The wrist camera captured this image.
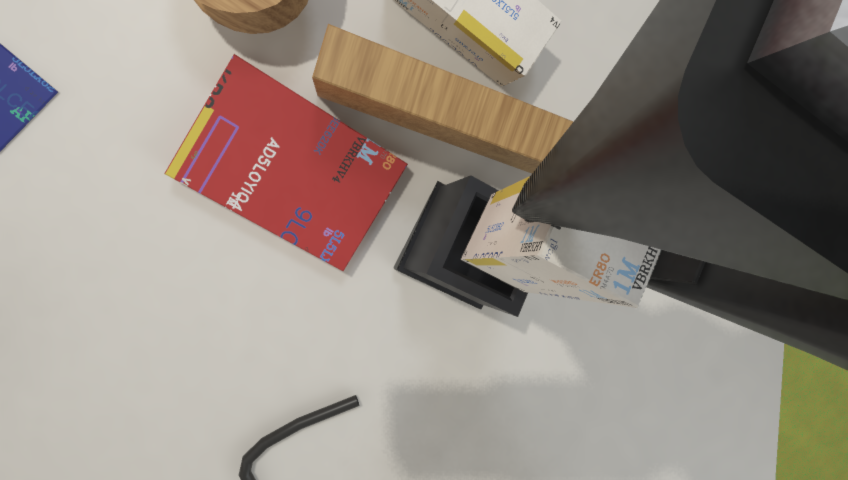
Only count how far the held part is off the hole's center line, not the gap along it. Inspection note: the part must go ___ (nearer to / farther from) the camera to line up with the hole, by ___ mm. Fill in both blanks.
Nearer to, 1.0 mm

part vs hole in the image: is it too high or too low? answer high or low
high

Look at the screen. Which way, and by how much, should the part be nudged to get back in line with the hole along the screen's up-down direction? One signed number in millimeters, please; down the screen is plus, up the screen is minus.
+1.8 mm

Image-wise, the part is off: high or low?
High

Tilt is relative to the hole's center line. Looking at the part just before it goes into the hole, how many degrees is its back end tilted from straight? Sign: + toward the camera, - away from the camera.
+5°

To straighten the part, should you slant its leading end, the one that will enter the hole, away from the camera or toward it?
toward

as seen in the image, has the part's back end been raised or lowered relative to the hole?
it's been raised.

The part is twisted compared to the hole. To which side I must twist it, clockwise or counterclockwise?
Counterclockwise

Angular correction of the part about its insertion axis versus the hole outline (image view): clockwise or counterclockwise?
counterclockwise
